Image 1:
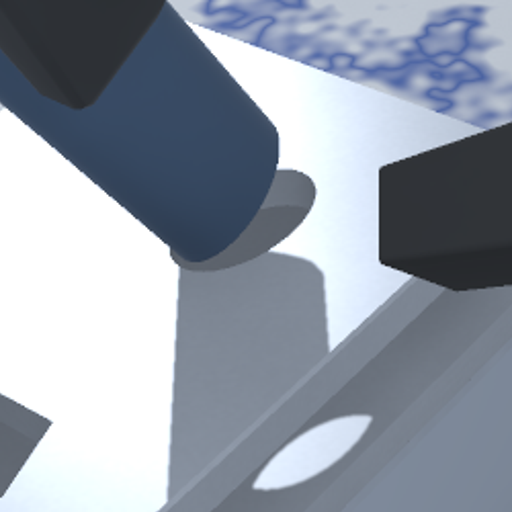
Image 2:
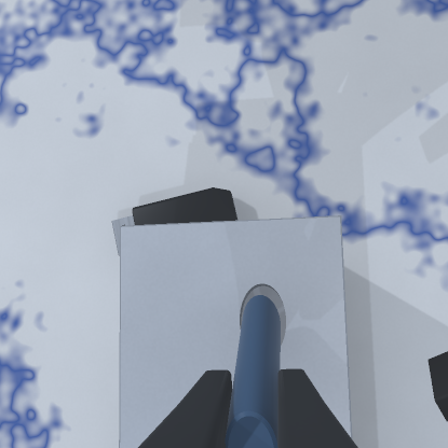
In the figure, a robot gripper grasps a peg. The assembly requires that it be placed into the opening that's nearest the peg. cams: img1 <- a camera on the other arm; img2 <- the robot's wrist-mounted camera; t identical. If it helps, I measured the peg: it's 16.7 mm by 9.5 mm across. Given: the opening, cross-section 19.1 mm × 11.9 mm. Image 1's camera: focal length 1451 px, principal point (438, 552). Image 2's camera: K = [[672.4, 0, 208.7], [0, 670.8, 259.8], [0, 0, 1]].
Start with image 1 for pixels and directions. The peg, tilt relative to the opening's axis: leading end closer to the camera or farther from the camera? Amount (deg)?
21.6° farther

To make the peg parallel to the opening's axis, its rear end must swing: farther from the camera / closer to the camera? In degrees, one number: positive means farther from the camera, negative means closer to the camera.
21.6

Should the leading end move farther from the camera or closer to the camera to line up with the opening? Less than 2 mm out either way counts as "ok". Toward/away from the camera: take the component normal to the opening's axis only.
ok

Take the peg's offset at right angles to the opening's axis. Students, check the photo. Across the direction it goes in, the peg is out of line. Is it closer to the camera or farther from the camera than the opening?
Closer

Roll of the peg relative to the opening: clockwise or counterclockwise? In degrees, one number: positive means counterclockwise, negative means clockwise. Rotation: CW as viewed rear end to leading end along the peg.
0.0

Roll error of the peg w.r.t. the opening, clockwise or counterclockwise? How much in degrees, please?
0.0°

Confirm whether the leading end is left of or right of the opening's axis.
left

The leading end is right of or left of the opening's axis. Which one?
left

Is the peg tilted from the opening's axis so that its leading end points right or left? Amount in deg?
21.3° right

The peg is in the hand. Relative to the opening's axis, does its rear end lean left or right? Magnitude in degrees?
21.3° left
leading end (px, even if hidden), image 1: (229, 192)
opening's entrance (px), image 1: (243, 218)
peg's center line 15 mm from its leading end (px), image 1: (153, 116)
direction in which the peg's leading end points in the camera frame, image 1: [0.33, 0.24, 0.91]
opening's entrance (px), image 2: (262, 320)
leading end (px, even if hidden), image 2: (261, 324)
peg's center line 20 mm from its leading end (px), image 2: (258, 364)
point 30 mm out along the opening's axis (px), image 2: (253, 310)
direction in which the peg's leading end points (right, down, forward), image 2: [0.11, -0.36, 0.93]
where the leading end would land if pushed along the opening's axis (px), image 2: (262, 325)
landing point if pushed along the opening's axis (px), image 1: (235, 224)

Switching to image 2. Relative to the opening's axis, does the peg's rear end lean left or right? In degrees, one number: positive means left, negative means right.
-0.9

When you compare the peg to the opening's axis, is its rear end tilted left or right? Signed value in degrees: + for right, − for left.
0.9

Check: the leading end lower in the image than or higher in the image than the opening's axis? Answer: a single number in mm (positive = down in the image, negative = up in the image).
1.2

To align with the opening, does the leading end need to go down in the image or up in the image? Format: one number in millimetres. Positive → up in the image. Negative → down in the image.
1.2
